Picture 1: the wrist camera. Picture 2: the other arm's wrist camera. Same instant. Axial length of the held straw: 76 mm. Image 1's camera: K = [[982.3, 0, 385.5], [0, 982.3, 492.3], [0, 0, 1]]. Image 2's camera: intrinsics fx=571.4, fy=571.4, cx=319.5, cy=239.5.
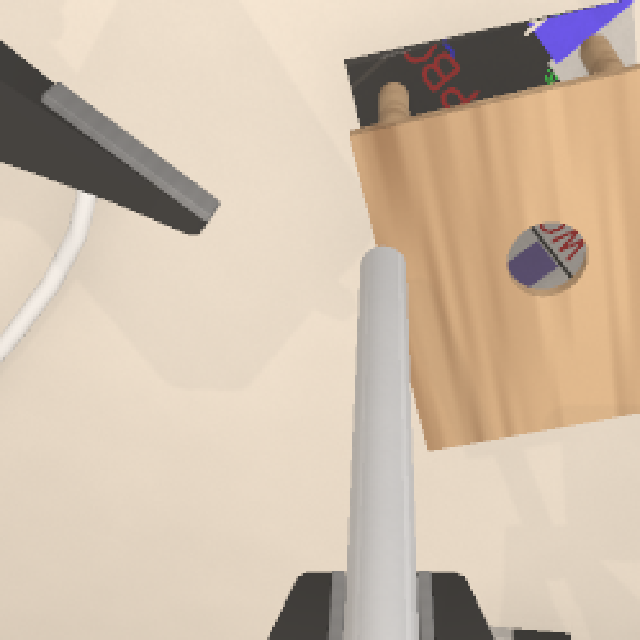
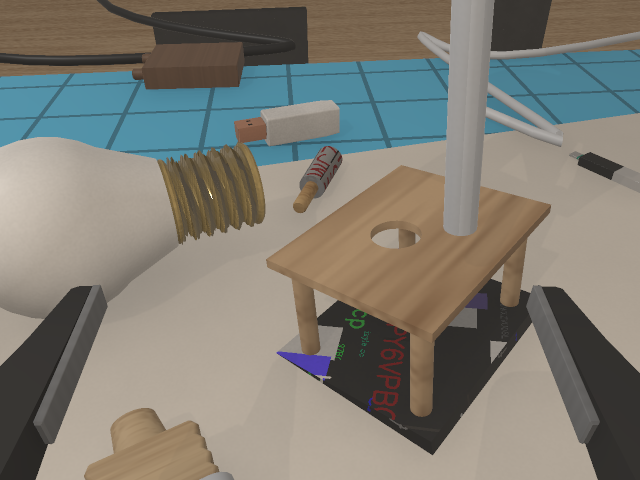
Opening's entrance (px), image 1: [547, 260]
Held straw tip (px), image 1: [383, 267]
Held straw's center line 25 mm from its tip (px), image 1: [382, 364]
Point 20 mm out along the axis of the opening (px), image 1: [566, 325]
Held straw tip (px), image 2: [460, 226]
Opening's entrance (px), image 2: [395, 234]
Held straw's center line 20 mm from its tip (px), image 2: [465, 127]
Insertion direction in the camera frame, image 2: [0.09, 0.83, 0.55]
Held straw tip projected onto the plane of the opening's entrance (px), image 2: [456, 294]
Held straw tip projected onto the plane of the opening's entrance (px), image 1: [383, 216]
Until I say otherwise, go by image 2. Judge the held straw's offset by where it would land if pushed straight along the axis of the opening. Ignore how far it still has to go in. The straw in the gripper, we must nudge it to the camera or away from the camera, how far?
Away from the camera, 23 mm.
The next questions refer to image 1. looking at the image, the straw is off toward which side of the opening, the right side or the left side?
the left side
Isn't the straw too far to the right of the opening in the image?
No
